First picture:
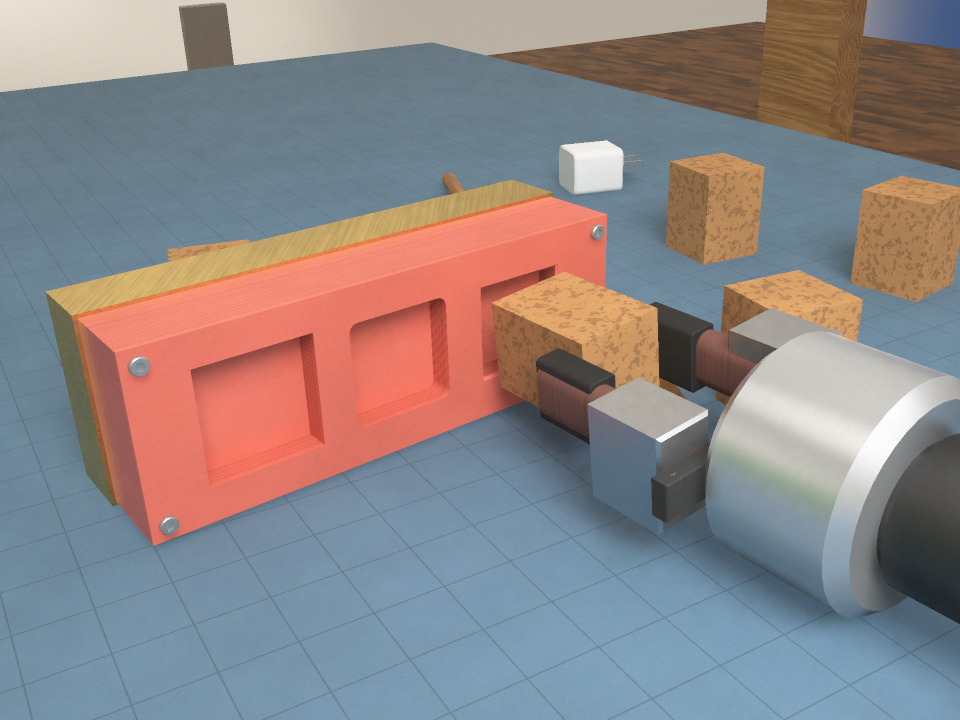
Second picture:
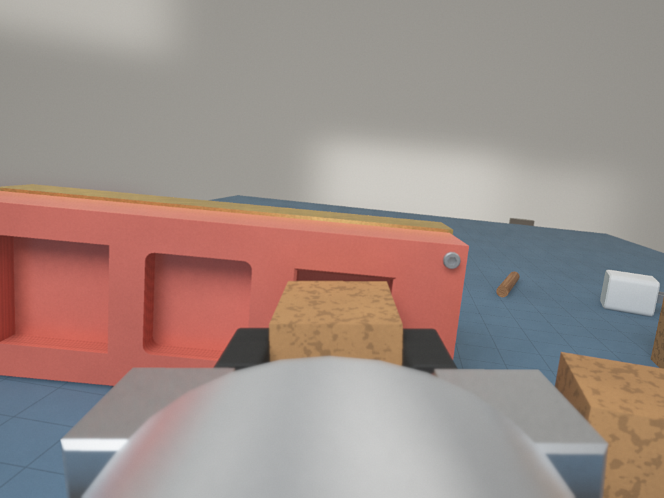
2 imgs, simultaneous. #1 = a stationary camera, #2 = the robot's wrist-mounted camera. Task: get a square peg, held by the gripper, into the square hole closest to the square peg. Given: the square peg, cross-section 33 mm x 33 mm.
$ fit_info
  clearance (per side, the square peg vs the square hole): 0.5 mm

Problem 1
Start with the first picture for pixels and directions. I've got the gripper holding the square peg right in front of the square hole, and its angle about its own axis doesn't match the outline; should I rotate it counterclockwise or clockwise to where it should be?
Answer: Rotate it 5° clockwise.
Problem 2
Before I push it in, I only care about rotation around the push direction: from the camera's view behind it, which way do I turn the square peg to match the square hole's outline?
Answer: Clockwise
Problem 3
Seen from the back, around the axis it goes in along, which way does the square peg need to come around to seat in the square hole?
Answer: Clockwise
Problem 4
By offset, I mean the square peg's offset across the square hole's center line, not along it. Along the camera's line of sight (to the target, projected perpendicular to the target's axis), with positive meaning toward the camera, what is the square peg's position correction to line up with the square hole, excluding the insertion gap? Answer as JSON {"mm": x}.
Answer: {"mm": -1.0}
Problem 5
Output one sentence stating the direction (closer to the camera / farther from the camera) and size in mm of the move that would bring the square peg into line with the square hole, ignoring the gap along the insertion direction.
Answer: Move it 1.0 mm farther from the camera.
